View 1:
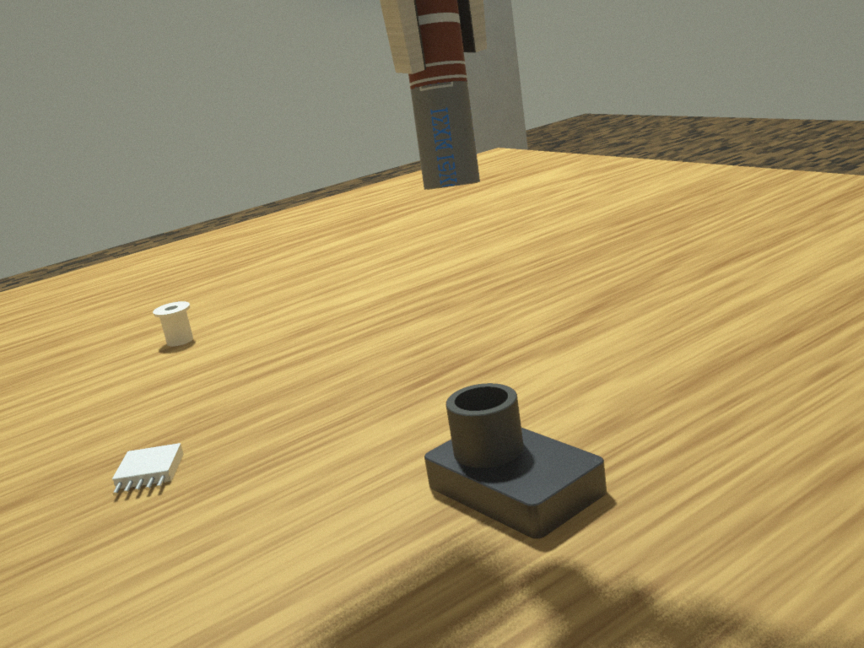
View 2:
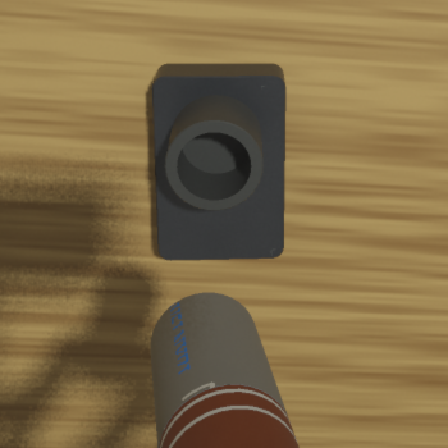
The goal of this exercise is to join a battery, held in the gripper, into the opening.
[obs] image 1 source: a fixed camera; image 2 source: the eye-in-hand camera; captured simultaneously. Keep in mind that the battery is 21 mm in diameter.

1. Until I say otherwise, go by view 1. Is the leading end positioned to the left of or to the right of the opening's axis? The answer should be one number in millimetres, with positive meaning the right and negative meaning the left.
+1
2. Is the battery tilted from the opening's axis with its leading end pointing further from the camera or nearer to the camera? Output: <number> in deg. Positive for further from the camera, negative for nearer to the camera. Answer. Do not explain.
-11.9
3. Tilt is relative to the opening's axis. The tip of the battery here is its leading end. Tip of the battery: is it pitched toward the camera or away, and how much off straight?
Toward, 11.9°
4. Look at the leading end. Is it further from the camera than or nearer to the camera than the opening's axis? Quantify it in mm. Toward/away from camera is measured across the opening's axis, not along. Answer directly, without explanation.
further, 1 mm
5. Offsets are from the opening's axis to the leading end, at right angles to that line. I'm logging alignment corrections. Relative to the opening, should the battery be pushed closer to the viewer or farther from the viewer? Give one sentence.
It should be pushed closer to the viewer.
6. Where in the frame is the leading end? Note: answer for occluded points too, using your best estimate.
[452, 186]
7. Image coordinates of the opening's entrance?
[481, 398]
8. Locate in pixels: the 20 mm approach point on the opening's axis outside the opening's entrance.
[474, 353]
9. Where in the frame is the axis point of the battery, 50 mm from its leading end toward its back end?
[433, 48]
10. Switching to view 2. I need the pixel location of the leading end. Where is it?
[204, 342]
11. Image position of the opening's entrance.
[214, 166]
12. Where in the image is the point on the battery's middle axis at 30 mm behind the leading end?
[221, 424]
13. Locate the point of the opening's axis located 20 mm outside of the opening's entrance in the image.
[211, 195]
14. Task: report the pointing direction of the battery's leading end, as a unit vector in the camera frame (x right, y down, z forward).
[-0.23, -0.15, 0.96]
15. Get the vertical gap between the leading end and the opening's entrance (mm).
87 mm
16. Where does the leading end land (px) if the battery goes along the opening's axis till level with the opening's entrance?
[217, 166]
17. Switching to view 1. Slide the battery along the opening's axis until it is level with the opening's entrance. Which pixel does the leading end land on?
[482, 397]
